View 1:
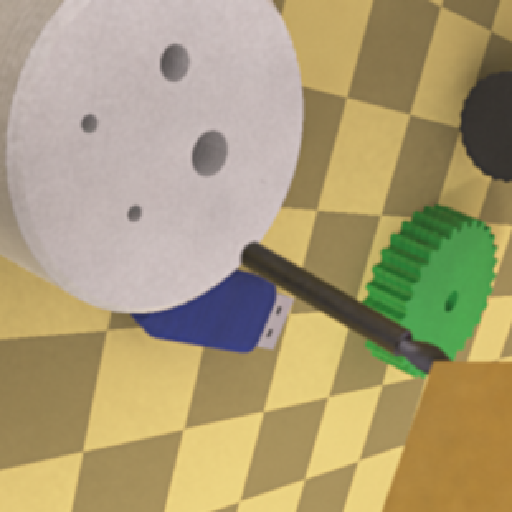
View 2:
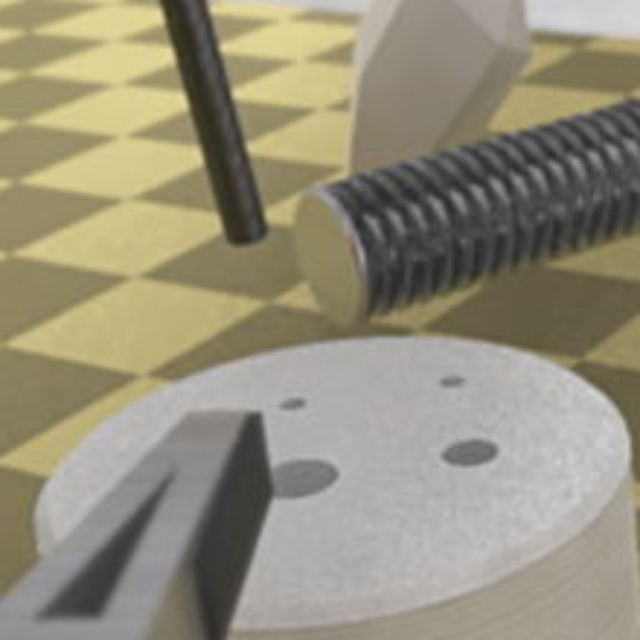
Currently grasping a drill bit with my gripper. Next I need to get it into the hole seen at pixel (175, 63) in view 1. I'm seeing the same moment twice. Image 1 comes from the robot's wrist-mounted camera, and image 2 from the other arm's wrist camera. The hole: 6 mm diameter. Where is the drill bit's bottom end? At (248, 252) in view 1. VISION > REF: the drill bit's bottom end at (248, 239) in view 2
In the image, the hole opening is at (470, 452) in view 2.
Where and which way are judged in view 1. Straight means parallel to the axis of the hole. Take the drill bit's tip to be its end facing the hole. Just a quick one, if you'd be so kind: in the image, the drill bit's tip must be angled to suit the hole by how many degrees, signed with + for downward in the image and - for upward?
+4°
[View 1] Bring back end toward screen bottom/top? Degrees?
Toward screen top, 4°
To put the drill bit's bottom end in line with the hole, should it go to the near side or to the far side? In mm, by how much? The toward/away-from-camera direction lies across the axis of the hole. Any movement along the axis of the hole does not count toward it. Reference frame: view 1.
near side, 7.1 mm
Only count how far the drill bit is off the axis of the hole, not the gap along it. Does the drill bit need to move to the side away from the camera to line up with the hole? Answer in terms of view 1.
No
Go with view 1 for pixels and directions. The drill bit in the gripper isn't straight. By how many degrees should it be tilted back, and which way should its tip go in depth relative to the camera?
5°, tip away from the camera
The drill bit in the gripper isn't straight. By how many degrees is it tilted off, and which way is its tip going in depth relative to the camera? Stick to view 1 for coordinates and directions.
5°, tip toward the camera
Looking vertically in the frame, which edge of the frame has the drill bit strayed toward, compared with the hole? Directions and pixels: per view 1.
The bottom edge
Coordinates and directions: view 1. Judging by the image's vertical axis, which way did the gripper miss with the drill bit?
Down
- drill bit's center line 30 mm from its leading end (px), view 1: (397, 339)
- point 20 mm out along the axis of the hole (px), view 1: (268, 99)
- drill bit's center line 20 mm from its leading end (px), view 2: (198, 57)
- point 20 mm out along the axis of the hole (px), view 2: (451, 274)
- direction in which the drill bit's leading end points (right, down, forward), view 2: [0.16, 0.91, 0.38]
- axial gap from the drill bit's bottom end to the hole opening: 21.3 mm
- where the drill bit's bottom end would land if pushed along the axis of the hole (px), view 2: (276, 422)
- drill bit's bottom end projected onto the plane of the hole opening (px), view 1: (156, 208)
